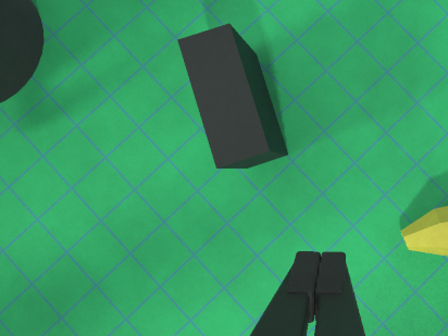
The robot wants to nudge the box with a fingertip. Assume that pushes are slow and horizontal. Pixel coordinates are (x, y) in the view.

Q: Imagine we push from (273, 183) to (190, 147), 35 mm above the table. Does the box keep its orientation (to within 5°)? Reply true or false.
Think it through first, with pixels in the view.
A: In the view, it goes mostly left.
The center of mass is at (239, 103).
The push's line passes below the center of mass.
Pushing left, below the center of mass, turns it clockwise.
Answer: false
